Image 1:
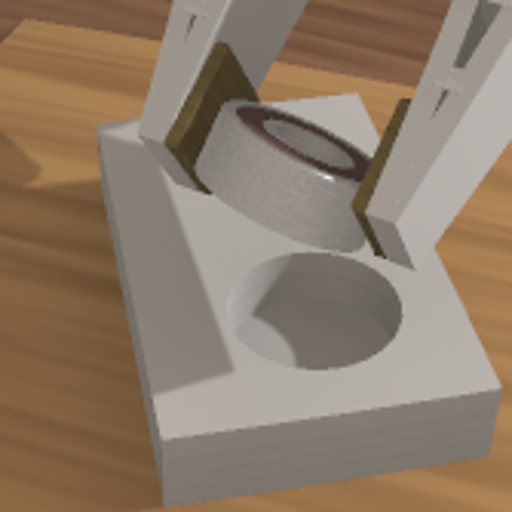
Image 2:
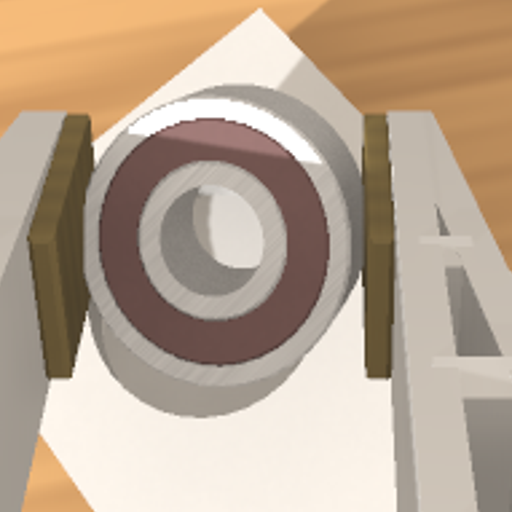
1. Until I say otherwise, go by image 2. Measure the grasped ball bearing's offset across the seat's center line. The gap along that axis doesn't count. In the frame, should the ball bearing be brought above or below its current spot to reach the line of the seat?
Below
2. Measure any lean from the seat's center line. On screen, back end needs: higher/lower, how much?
Higher, 27°
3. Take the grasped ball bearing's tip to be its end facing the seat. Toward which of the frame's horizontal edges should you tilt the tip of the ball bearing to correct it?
Toward the bottom edge
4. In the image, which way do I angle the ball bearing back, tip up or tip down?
Tip down
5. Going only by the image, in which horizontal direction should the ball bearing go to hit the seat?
Leftward
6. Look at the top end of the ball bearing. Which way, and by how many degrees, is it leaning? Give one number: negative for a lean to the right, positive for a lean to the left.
+12°
